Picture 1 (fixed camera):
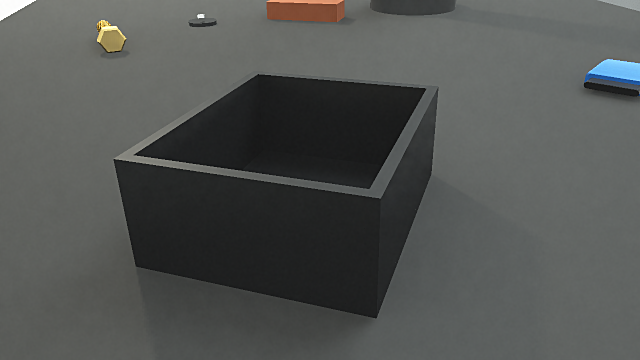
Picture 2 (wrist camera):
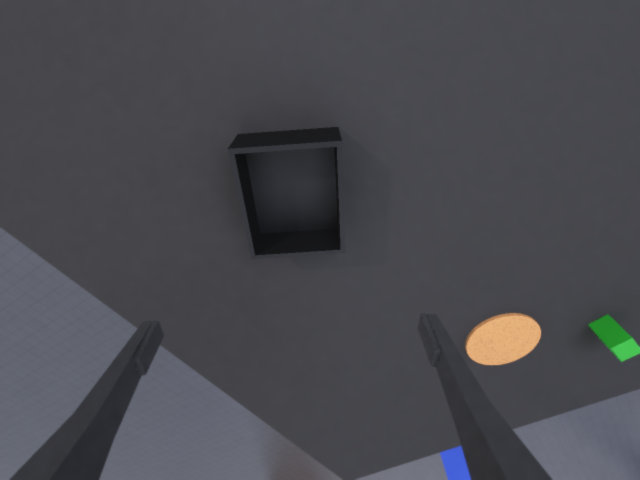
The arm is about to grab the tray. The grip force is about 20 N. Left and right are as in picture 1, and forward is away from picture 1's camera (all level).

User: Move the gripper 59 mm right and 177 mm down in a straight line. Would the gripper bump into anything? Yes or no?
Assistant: Yes
